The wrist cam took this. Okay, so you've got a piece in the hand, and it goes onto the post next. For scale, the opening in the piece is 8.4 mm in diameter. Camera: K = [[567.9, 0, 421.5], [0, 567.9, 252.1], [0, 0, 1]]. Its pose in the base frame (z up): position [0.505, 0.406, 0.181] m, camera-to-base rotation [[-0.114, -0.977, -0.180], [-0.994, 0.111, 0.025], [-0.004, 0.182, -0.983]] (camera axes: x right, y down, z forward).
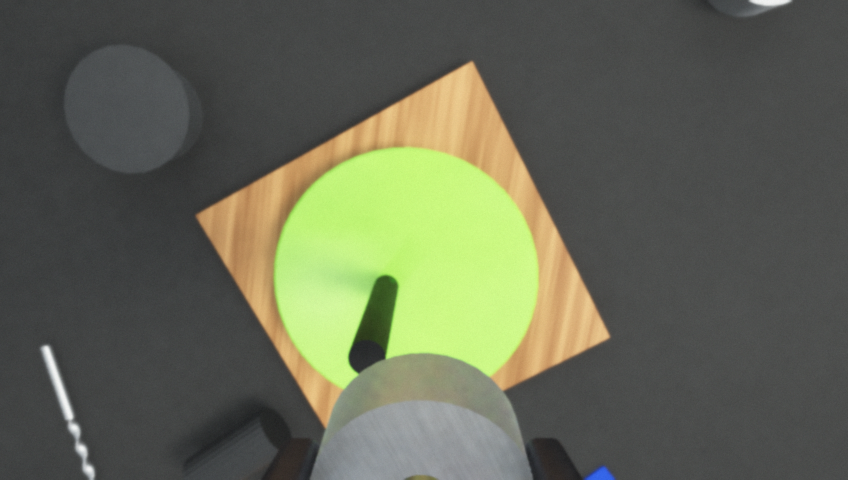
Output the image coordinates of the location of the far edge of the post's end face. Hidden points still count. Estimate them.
(364, 375)
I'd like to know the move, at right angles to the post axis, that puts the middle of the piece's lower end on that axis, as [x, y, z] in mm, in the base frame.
[3.9, 11.1, 0.0]
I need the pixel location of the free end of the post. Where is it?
(366, 358)
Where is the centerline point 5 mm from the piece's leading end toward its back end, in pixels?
(422, 459)
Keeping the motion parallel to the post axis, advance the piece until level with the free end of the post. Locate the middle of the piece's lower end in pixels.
(423, 370)
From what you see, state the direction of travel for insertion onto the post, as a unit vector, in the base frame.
[0.00, 0.00, -1.00]
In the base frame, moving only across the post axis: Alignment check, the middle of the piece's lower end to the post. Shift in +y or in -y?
+y
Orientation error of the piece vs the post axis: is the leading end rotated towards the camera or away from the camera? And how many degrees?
4 degrees towards
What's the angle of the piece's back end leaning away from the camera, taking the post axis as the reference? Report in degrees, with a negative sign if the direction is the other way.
4
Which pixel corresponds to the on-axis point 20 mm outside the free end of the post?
(354, 401)
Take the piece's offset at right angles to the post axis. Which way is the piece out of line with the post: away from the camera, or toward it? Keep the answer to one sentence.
It is out of line away from the camera.
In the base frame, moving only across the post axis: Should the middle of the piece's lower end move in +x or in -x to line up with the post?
+x
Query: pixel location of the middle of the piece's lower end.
(422, 439)
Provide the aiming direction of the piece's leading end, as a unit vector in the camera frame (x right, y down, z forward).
[0.01, -0.25, 0.97]
